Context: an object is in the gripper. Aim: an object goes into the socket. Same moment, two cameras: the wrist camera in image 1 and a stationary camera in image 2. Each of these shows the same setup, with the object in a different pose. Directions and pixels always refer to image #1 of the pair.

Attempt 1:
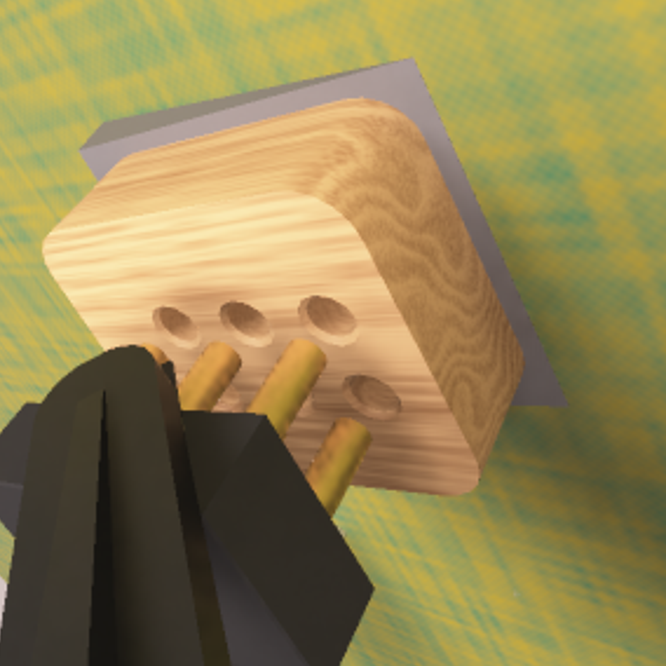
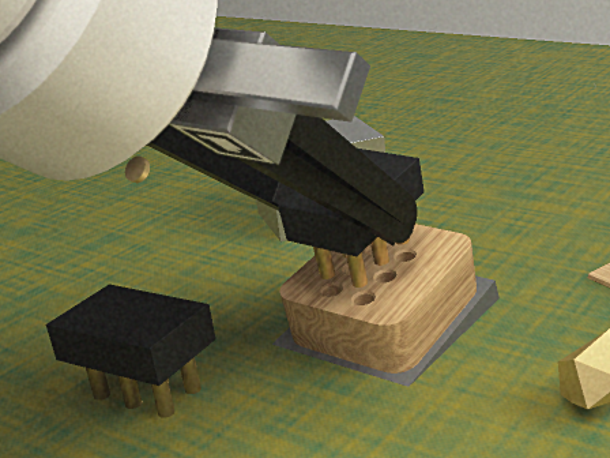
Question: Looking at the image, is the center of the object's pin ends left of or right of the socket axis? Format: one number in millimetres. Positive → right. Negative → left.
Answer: 0.0
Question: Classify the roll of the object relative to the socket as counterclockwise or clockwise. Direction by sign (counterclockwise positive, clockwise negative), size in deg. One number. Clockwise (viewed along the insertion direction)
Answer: 0
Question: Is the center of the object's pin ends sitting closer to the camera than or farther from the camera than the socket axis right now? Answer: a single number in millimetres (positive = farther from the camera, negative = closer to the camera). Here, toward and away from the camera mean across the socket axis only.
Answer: 0.0
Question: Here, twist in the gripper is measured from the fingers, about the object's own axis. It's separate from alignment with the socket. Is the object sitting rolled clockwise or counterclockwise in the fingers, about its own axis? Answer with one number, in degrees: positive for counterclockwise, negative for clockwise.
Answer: 0
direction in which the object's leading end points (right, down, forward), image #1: [0.53, -0.62, 0.57]

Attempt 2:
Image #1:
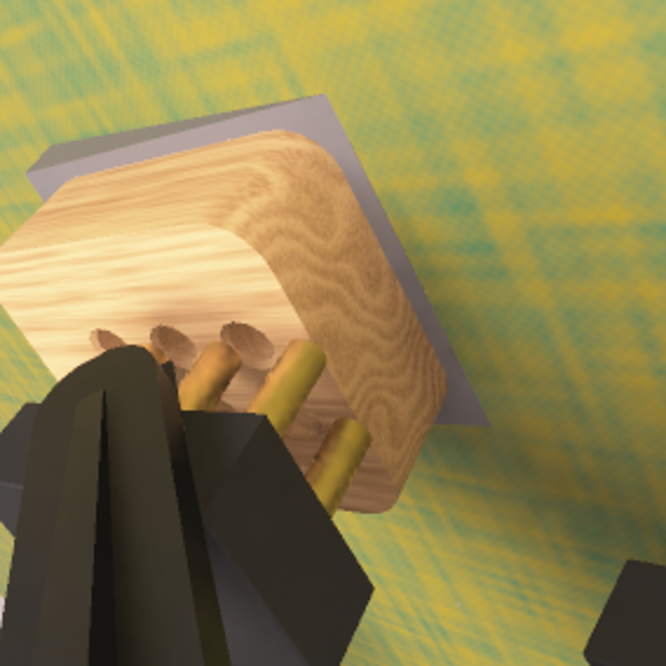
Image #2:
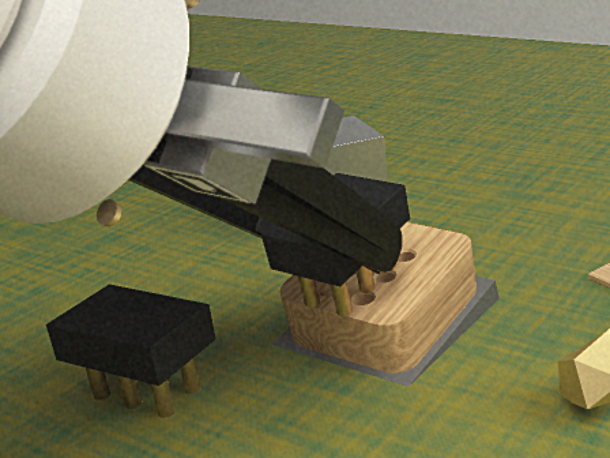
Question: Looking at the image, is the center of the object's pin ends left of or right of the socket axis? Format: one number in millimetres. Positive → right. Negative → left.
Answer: 5.8
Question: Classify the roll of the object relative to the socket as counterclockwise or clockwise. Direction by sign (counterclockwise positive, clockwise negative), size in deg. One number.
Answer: 0
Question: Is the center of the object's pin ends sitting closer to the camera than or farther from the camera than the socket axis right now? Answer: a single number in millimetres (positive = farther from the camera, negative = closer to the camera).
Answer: -6.4
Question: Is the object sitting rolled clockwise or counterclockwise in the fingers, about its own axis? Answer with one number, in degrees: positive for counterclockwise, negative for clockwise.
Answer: 0
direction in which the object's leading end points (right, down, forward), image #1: [0.53, -0.62, 0.57]

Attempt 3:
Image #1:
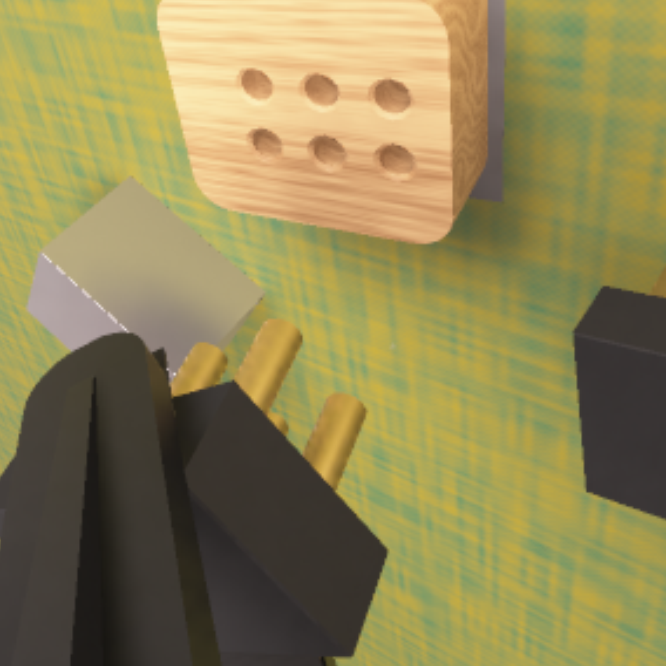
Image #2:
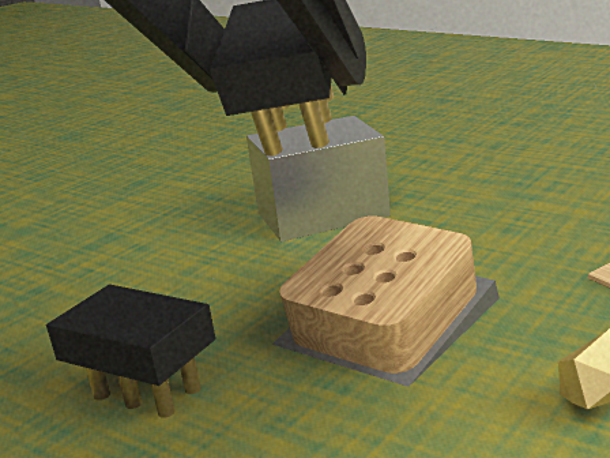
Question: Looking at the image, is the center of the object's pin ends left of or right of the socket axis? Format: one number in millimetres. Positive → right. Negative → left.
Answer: 12.4
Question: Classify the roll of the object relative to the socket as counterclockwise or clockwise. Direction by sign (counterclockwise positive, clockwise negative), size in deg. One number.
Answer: 32
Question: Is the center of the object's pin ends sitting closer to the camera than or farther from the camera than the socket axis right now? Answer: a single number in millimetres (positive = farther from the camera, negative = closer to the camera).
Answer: -8.0
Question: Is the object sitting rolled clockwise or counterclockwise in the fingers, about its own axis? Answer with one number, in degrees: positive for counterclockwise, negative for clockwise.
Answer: 11
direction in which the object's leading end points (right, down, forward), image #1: [0.46, -0.63, 0.62]

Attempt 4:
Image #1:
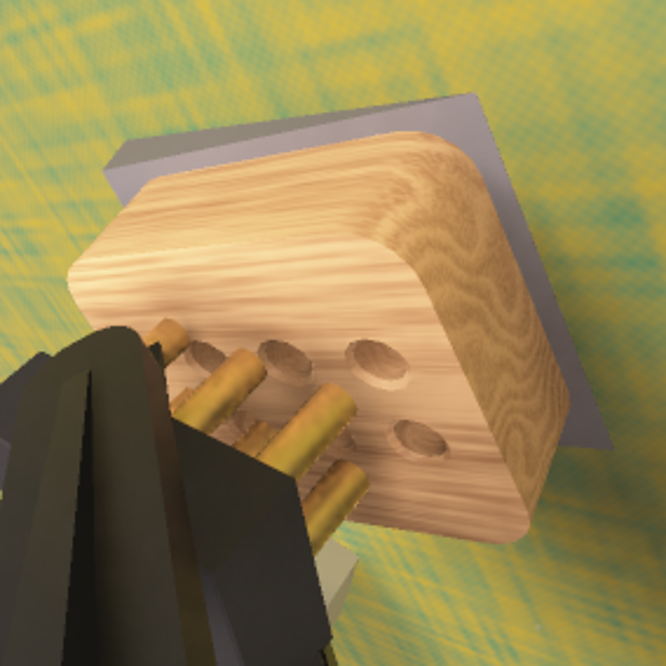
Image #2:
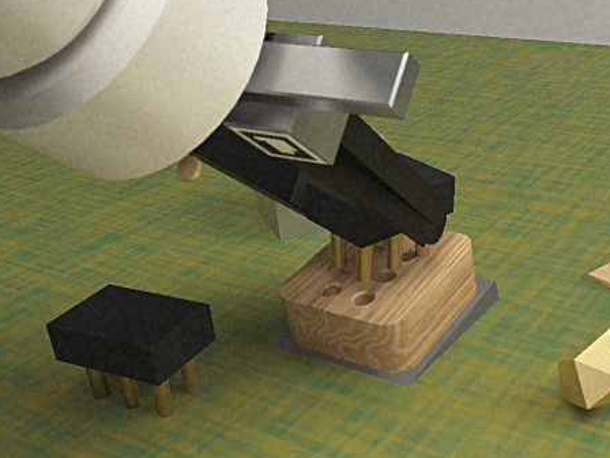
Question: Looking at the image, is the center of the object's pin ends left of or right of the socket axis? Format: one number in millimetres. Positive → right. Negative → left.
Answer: -4.7
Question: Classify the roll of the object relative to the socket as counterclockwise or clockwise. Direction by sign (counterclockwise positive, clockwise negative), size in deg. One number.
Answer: -15
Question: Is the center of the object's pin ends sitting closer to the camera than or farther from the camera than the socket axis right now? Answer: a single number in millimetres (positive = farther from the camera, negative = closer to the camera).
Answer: 1.0
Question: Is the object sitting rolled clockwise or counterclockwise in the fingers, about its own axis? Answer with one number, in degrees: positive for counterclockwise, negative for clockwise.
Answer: -16
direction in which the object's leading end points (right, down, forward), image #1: [0.67, -0.55, 0.49]

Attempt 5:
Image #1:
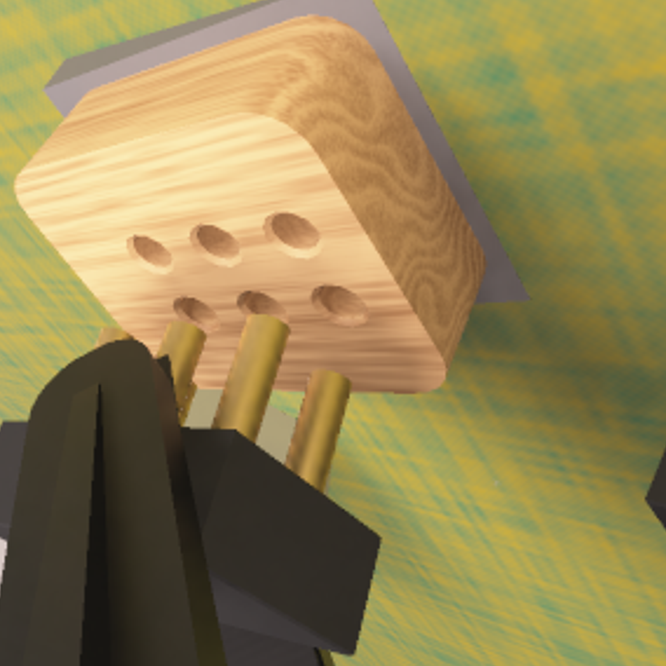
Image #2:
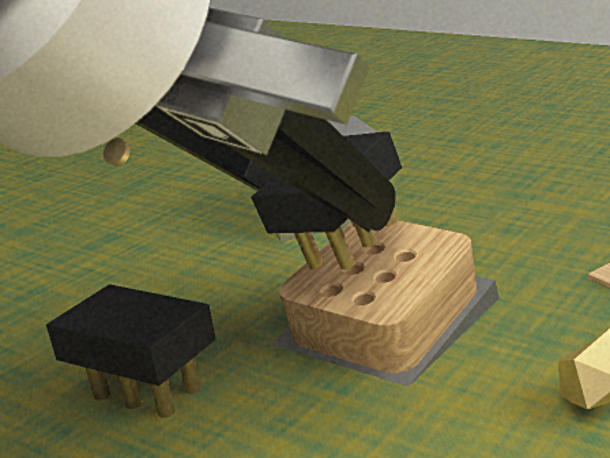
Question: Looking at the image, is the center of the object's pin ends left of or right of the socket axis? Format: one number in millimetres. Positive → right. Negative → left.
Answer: 2.6
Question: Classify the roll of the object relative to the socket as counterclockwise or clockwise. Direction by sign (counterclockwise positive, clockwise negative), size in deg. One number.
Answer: 2
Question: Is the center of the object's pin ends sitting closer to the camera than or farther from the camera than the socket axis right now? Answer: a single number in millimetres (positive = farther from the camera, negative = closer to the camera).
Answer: -3.1
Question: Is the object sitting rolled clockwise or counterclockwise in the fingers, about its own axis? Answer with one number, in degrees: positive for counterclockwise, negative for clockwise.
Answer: 2
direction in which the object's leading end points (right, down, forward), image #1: [0.34, -0.83, 0.44]

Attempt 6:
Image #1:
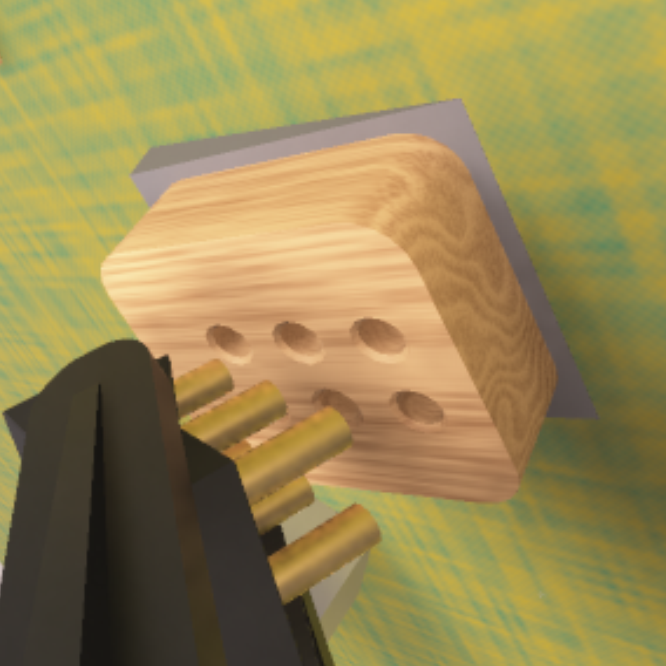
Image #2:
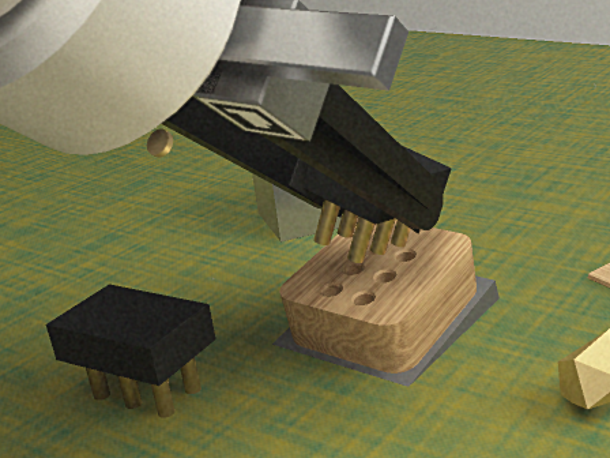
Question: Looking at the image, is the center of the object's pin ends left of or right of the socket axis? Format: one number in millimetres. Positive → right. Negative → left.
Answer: 1.0
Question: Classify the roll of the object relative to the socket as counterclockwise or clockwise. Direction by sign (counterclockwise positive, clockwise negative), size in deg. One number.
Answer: 0
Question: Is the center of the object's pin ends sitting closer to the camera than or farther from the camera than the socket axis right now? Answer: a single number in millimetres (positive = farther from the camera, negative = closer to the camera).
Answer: -6.0
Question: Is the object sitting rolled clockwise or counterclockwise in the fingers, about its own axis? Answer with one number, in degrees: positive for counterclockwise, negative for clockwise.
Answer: 3
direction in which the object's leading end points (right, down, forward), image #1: [0.86, -0.39, 0.34]
